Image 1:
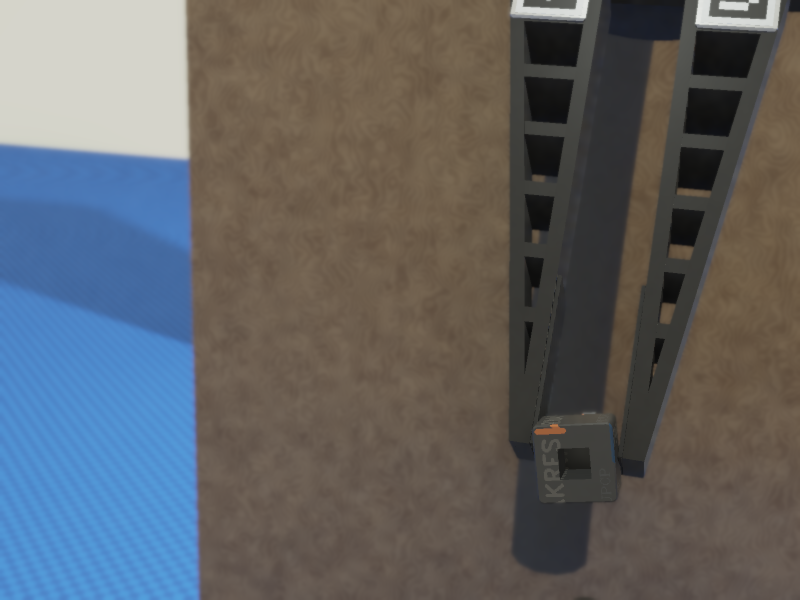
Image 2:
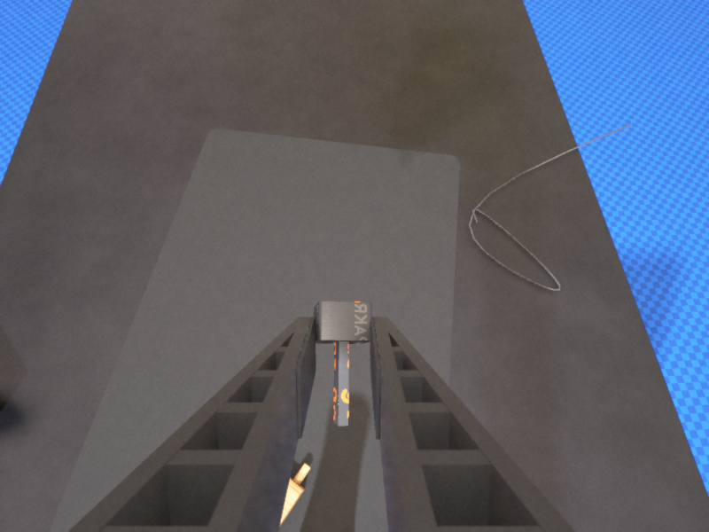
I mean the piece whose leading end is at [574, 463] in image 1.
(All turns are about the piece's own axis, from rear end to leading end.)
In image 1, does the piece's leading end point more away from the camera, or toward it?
Toward

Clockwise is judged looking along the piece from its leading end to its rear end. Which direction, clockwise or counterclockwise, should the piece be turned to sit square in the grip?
Clockwise

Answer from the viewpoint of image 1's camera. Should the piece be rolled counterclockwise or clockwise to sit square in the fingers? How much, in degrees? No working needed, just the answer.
11° clockwise

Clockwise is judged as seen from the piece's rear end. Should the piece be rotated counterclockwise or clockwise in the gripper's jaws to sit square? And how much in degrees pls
11° counterclockwise
